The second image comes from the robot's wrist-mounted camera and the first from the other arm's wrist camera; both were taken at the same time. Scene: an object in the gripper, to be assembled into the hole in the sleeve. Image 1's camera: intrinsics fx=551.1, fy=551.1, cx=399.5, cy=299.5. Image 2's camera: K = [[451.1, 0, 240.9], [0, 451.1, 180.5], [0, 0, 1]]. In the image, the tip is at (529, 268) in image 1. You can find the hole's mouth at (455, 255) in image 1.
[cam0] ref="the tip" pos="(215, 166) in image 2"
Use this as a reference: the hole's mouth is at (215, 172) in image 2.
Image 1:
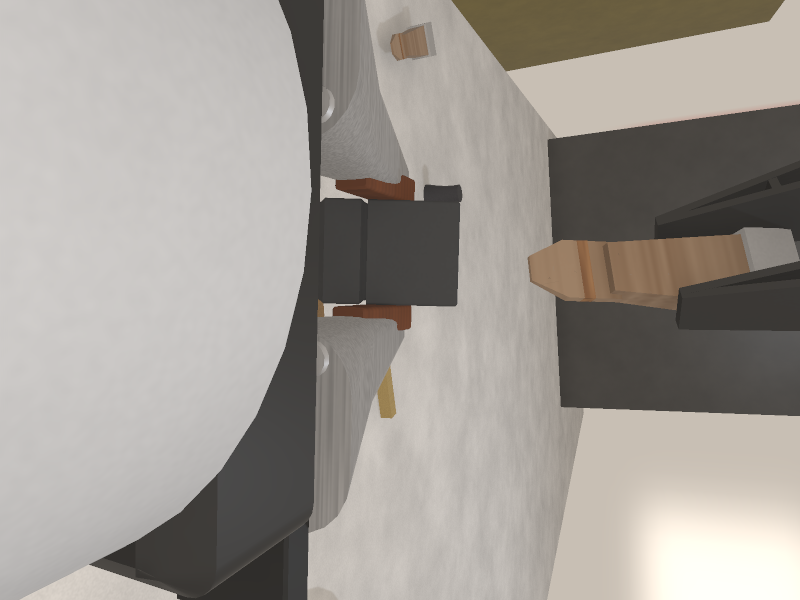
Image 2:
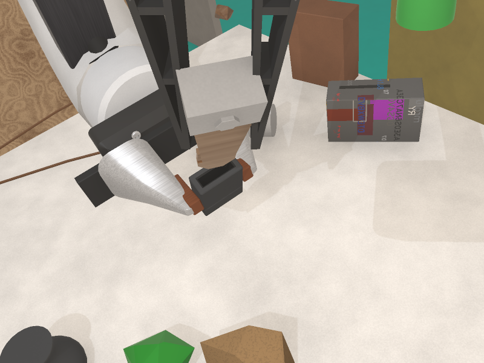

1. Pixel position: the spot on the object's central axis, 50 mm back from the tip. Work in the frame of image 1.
(712, 275)
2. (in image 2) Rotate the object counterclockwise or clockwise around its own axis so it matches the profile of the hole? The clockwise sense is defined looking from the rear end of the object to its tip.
counterclockwise
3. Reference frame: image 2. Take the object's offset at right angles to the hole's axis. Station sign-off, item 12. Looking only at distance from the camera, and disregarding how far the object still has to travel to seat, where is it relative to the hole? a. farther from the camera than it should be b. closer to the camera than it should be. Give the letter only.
b
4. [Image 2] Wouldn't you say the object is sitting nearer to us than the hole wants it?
Yes
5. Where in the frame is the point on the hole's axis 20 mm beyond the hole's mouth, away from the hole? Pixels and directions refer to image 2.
(213, 152)
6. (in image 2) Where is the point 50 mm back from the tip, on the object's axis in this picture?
(219, 116)
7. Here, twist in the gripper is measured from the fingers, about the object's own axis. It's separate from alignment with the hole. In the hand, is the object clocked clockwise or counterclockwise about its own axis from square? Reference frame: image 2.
counterclockwise
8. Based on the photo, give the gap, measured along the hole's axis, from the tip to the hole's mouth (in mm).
18.7 mm
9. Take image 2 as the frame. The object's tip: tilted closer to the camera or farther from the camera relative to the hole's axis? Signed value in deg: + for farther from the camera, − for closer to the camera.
7.3
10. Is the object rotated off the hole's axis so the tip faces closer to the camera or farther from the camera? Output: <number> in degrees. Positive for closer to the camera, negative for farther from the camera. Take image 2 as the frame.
-7.3
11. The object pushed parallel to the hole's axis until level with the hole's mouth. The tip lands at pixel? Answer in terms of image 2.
(217, 183)
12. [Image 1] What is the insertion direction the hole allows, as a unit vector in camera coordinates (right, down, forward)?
[-1.00, -0.03, -0.03]
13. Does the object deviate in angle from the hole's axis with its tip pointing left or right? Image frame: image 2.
left
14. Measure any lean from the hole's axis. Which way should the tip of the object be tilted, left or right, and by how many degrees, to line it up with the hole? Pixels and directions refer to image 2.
Right, 3.6 degrees
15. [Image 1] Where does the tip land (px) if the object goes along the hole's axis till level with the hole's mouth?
(452, 266)
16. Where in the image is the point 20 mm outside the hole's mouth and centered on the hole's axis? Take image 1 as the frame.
(541, 257)
